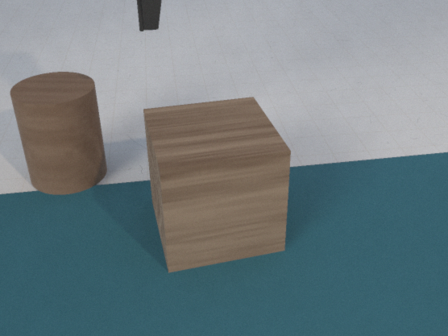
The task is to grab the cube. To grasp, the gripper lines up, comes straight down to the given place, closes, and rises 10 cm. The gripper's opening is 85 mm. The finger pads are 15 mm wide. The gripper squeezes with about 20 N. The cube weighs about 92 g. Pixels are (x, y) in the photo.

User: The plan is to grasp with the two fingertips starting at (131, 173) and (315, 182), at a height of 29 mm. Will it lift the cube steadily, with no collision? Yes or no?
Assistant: Yes
